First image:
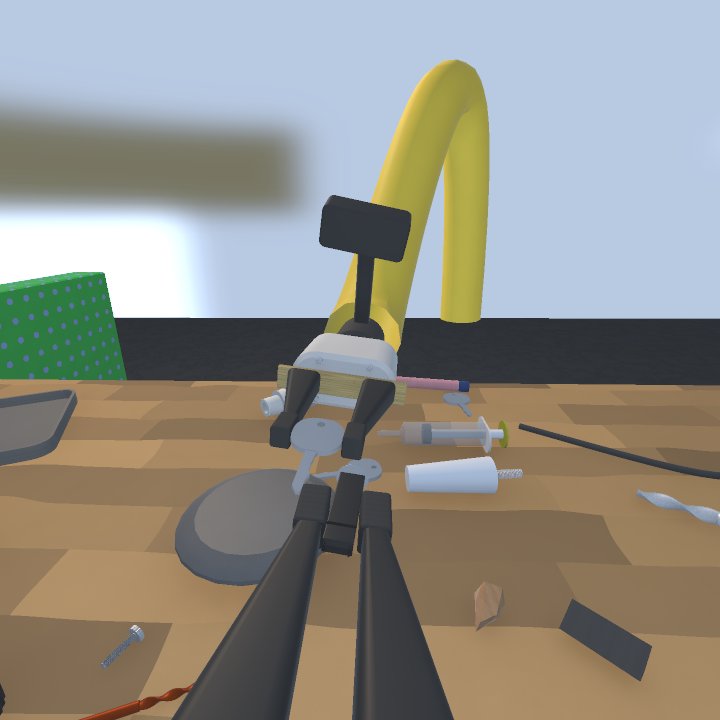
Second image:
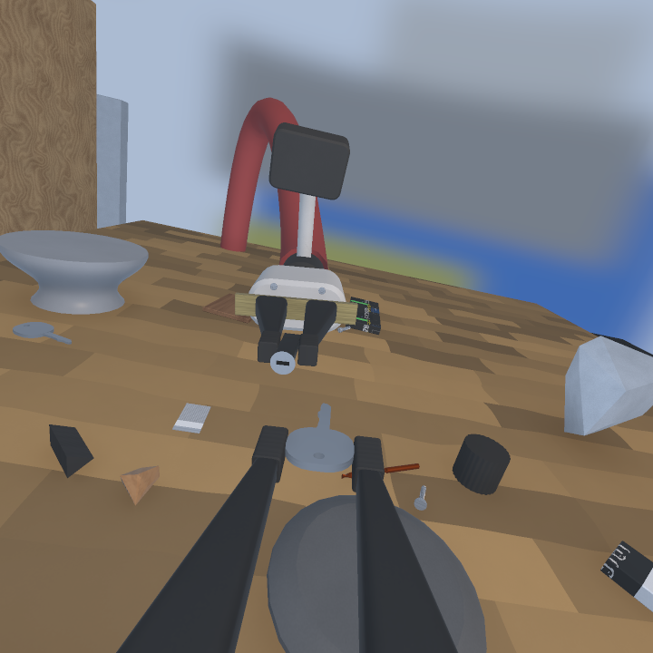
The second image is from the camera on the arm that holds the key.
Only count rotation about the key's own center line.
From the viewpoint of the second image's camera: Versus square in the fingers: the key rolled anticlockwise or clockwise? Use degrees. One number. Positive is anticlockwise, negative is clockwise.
0
